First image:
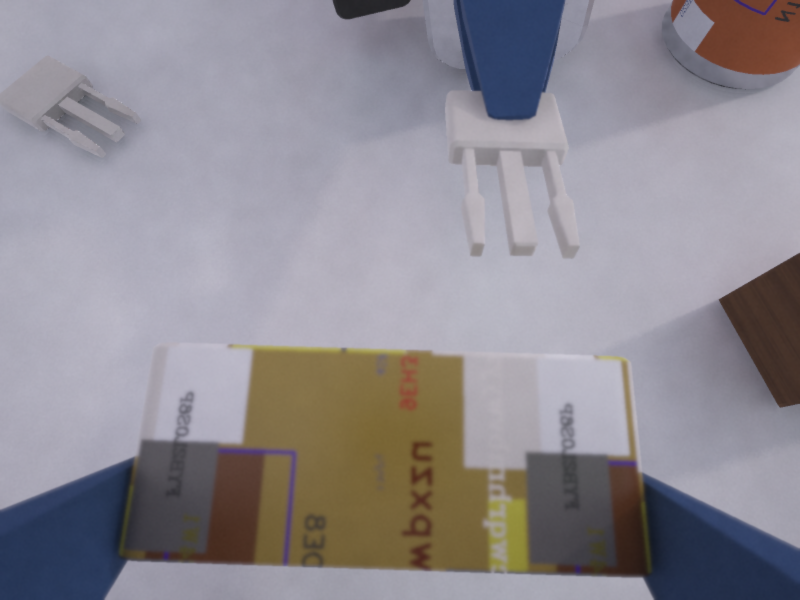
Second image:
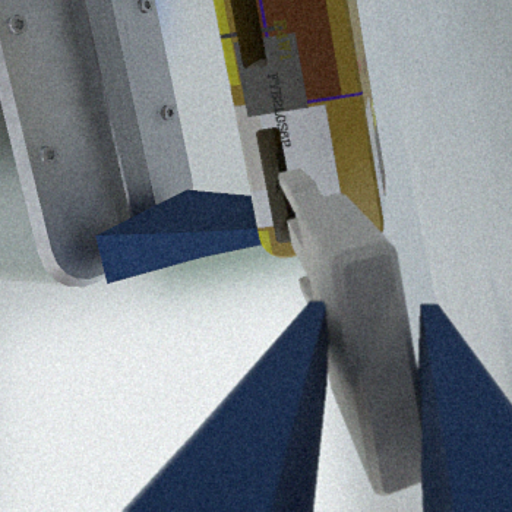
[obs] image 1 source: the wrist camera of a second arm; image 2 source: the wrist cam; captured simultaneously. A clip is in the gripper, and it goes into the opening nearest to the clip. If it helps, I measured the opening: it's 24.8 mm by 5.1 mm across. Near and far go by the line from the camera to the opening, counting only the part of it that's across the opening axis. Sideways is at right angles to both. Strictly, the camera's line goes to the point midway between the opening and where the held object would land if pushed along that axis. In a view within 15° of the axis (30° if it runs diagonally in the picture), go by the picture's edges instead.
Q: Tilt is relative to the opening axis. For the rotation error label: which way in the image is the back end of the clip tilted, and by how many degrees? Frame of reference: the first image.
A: Left, 6°
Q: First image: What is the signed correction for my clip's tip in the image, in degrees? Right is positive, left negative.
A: -6°
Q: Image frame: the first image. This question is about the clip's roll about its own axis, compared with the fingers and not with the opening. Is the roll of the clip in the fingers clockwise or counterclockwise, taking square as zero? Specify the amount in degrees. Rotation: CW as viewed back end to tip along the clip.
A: 11° counterclockwise
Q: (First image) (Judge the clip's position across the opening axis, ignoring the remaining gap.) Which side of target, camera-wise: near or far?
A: Far.
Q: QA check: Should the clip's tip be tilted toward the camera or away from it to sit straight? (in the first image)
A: The tip should be tilted 17° away from the camera.
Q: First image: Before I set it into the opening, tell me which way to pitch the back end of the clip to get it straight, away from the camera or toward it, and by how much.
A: Toward the camera by 17°
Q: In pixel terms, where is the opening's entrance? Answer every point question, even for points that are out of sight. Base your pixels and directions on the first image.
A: (532, 358)
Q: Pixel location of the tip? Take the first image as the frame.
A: (524, 251)
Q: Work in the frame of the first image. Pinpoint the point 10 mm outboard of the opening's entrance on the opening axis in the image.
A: (529, 303)
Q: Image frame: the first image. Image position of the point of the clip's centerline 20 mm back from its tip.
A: (512, 182)
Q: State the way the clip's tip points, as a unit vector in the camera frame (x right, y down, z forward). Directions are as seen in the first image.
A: [-0.02, 0.84, -0.55]
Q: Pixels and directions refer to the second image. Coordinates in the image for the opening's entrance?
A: (278, 186)
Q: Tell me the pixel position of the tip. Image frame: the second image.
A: (301, 229)
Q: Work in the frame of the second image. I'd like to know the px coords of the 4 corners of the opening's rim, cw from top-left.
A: (255, 130), (279, 126), (300, 240), (276, 243)
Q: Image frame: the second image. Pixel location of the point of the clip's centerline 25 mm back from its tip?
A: (332, 283)
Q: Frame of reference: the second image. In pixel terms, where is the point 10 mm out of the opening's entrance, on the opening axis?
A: (269, 202)
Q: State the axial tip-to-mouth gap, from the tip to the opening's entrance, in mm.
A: 23.3
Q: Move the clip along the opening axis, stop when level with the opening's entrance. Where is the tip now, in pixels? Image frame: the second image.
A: (315, 187)
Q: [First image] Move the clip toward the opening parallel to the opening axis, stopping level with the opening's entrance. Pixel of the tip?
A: (529, 365)
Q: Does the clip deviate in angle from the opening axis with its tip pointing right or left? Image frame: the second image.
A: left
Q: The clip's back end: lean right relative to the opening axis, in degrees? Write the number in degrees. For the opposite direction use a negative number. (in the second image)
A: 15
